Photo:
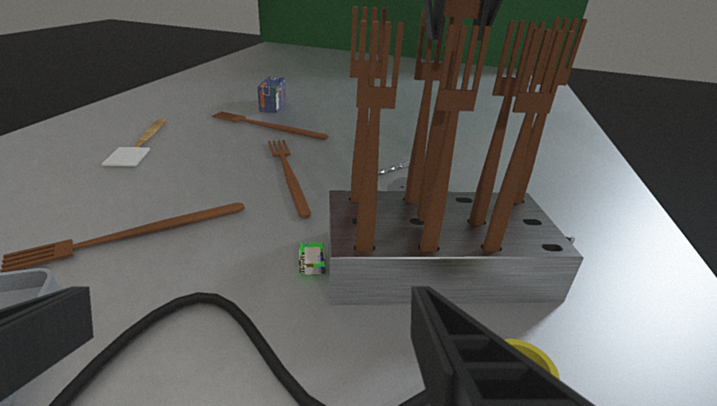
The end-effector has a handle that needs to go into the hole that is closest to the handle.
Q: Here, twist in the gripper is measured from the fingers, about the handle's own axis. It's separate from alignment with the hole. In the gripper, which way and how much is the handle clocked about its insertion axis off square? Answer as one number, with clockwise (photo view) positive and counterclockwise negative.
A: 11°
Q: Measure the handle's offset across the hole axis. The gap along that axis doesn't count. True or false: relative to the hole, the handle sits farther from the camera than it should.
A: False
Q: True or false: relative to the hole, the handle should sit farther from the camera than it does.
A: True
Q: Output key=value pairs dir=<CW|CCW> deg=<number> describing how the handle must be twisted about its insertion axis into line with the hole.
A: dir=CCW deg=11
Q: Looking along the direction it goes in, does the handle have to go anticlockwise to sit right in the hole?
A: Yes
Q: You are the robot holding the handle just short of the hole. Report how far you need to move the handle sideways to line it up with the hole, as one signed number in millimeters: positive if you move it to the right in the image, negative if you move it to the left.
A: -3 mm
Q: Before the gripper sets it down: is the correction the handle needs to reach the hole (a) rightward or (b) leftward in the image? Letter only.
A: b
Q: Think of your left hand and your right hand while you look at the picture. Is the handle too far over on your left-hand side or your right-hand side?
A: It's too far over on the right-hand side.
